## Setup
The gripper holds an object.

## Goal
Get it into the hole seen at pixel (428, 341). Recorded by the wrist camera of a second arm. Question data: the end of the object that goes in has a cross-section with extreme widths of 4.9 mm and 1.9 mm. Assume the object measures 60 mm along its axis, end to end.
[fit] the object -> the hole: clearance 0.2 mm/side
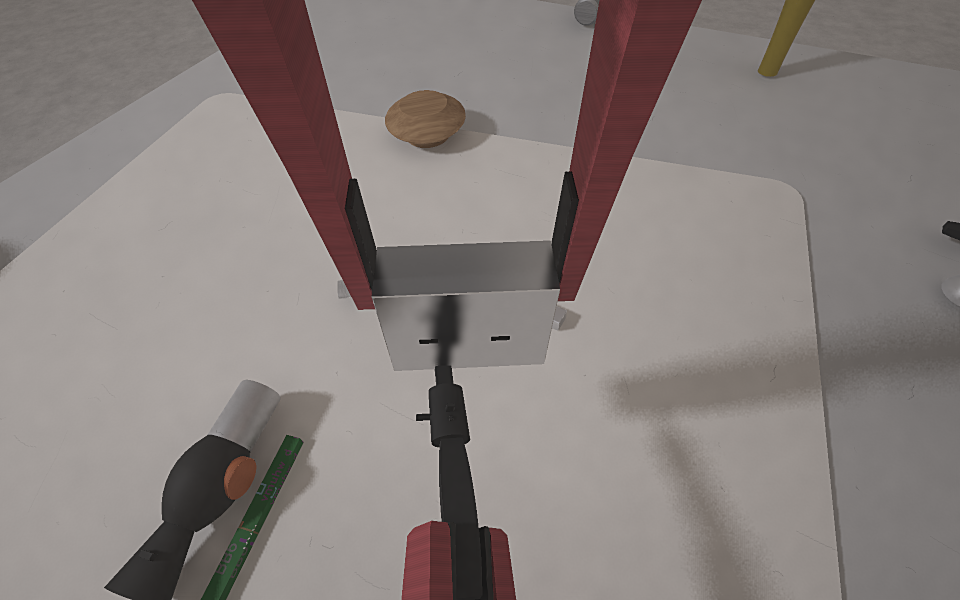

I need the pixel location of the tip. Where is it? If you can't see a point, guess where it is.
[442, 367]
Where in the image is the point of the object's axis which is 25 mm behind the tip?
[451, 446]
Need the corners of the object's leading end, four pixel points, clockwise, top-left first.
[435, 365], [451, 365], [450, 368], [434, 369]
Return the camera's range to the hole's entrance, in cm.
13.1 cm
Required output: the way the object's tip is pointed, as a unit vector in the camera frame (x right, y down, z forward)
[-0.14, -0.75, 0.65]
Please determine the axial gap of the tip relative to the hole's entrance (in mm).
0.4
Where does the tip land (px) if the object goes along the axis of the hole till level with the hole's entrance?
[442, 366]
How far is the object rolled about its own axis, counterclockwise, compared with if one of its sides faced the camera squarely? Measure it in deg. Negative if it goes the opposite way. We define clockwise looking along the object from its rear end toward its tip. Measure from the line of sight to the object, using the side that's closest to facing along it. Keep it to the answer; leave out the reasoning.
-8
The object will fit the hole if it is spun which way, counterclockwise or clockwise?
counterclockwise
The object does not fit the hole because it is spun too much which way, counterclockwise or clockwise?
clockwise
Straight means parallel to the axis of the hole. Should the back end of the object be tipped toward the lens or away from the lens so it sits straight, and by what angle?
Away from the lens, 4°
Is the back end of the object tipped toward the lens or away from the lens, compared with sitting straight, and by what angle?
Toward the lens, 4°
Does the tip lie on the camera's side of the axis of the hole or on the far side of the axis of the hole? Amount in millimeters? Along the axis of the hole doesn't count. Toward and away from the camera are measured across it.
13.6 mm to the far side
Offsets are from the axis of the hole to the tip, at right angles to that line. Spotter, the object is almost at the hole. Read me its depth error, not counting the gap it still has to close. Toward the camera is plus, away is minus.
-13.6 mm
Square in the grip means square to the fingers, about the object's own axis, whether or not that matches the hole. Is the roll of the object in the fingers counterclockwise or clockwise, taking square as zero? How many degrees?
29 deg counterclockwise
